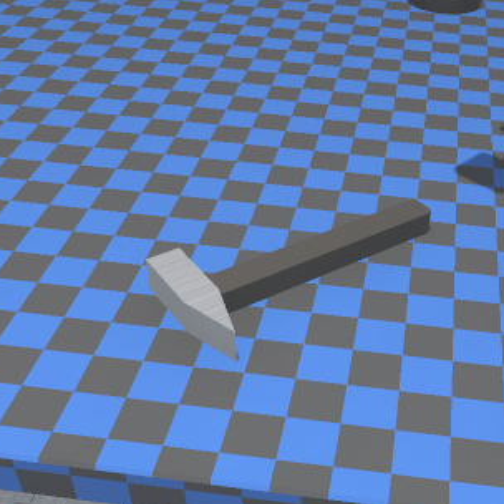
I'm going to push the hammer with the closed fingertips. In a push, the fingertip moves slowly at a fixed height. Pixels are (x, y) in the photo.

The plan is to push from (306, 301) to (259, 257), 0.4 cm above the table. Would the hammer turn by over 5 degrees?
Yes
